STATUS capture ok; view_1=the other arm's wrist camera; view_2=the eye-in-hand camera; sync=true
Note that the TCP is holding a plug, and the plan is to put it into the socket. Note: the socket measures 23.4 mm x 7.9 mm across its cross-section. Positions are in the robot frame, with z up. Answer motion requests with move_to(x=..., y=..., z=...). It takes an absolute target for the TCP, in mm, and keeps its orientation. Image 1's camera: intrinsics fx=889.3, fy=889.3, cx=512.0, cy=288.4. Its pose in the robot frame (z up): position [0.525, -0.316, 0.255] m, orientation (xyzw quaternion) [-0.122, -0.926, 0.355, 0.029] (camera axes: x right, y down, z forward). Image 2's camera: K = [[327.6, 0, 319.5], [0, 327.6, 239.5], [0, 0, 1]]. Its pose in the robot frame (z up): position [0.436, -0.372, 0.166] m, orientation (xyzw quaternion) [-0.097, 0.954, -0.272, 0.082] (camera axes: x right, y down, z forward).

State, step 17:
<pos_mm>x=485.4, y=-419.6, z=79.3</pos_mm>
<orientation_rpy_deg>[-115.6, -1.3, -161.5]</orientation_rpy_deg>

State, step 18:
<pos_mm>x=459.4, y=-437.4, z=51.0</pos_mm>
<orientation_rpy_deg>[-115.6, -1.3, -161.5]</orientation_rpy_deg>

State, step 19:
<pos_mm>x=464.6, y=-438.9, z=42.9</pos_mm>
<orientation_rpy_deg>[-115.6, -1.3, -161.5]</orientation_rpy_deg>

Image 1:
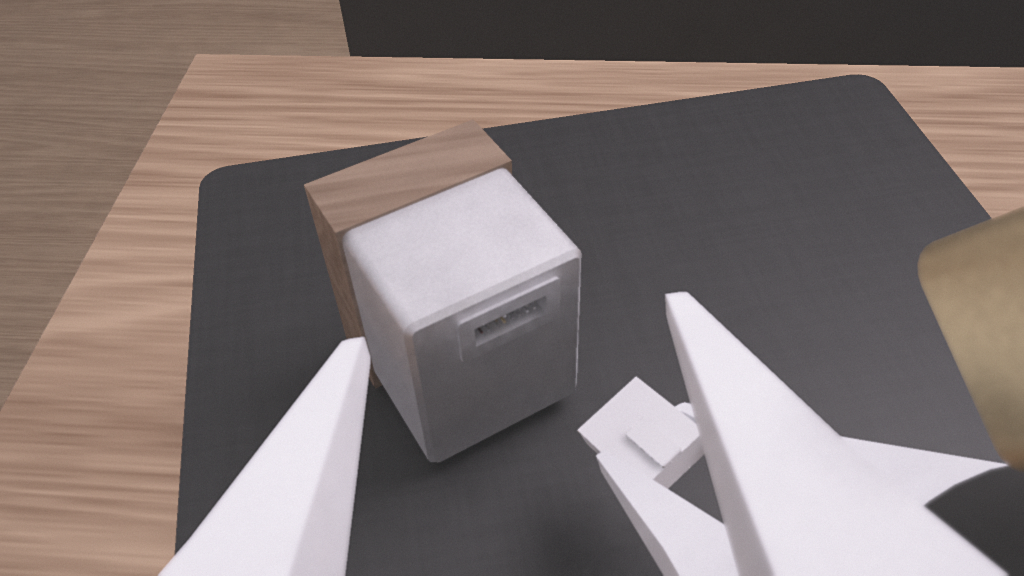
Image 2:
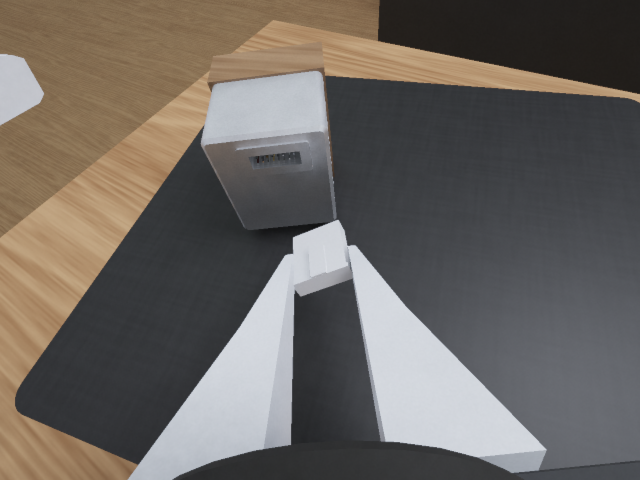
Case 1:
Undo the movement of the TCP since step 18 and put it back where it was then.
move_to(x=459.4, y=-437.4, z=51.0)
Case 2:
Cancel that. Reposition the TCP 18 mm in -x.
move_to(x=446.6, y=-438.9, z=42.9)
